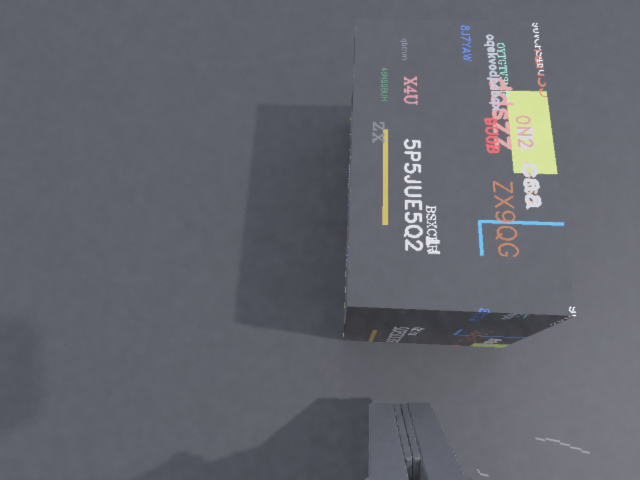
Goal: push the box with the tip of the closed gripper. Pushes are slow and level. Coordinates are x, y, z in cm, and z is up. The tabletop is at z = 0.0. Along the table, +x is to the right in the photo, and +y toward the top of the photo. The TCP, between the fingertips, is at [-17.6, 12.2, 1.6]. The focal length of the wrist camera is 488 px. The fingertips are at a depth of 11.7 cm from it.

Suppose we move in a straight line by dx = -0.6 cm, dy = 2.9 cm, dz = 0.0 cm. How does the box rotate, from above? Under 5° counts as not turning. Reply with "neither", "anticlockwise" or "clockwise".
clockwise

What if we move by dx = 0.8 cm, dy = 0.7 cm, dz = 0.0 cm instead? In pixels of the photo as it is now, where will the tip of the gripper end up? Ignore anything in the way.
[433, 392]

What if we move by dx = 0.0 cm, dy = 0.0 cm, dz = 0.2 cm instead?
[400, 421]

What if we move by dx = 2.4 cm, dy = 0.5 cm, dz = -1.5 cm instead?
[481, 403]

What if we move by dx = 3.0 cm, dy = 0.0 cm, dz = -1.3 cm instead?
[506, 420]
